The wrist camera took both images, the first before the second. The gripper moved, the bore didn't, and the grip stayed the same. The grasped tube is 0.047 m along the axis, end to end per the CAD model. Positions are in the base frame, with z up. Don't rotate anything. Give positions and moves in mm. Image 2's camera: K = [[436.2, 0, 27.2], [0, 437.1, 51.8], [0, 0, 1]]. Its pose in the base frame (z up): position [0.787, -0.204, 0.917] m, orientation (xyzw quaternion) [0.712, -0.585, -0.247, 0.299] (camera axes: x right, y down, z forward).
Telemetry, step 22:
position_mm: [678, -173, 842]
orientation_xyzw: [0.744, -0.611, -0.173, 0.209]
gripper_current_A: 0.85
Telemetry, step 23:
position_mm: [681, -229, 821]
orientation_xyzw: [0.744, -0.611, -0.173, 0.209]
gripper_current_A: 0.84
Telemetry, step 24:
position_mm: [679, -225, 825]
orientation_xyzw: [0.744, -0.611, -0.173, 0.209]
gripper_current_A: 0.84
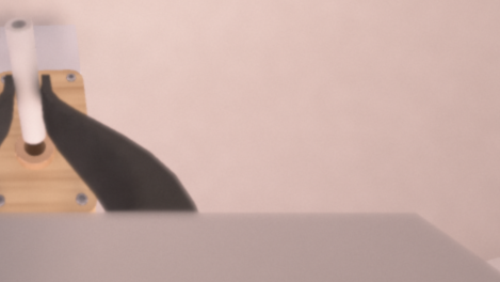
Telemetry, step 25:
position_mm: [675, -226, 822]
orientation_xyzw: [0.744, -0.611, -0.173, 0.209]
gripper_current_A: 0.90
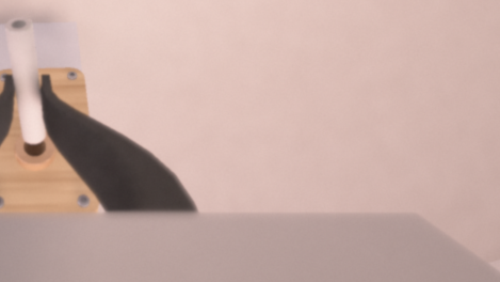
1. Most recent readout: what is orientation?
[0.744, -0.611, -0.173, 0.209]
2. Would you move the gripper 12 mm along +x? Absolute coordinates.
[687, -226, 822]
